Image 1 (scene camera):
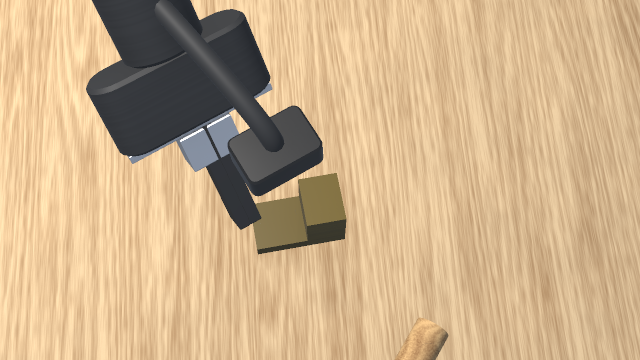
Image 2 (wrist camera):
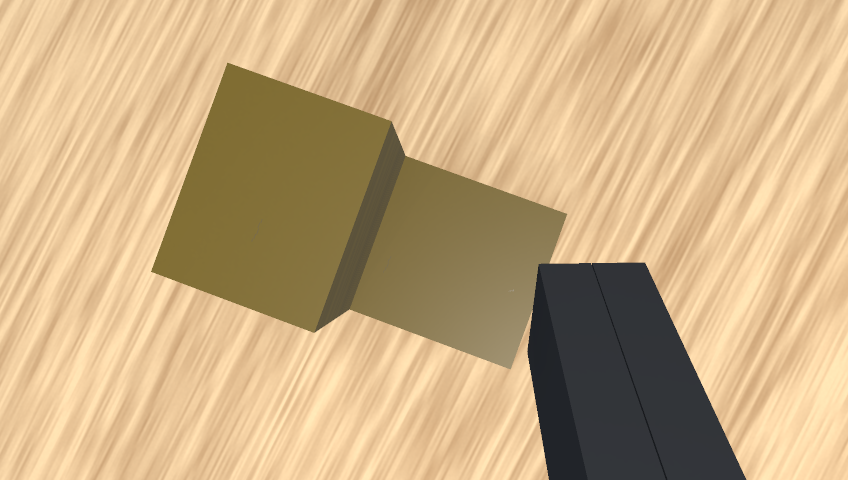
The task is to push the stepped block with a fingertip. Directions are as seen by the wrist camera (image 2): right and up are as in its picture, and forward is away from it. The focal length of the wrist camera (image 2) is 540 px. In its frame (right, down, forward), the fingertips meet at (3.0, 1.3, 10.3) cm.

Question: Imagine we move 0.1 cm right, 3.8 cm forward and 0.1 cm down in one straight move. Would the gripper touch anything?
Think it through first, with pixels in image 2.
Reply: Path of the gripper's tip: (580, 305) to (543, 289)
Height above the table: 3.5 cm to -0.4 cm
After 1.6 cm, a finger hits the stepped block at (524, 330).
Answer: Yes.
